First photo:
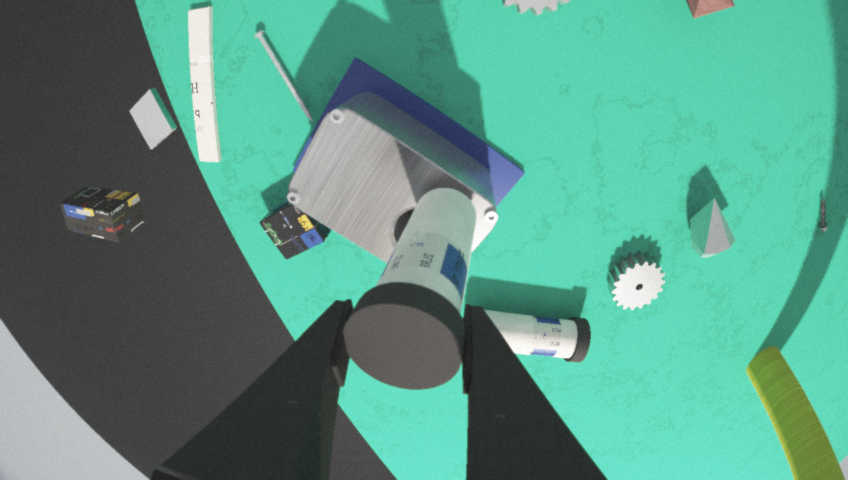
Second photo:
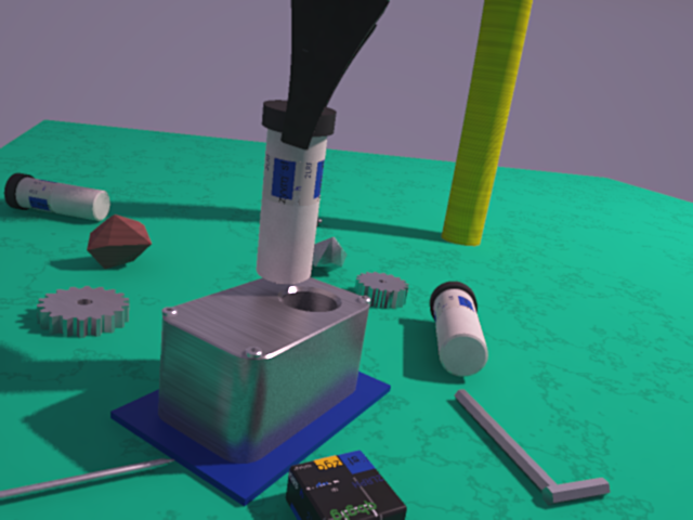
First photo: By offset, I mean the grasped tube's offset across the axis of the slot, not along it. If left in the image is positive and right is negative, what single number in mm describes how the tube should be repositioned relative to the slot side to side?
+10.0 mm

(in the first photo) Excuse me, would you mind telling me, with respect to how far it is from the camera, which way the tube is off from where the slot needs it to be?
Too near the camera

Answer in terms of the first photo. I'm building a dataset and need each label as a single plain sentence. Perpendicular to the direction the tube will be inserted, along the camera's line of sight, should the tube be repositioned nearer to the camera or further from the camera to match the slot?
It should be repositioned further from the camera.

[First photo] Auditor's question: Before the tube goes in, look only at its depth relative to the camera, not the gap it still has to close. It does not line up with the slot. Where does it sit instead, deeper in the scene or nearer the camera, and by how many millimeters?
Nearer the camera, 17.0 mm

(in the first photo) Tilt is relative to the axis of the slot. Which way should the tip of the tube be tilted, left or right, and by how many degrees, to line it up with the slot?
Left, 6 degrees
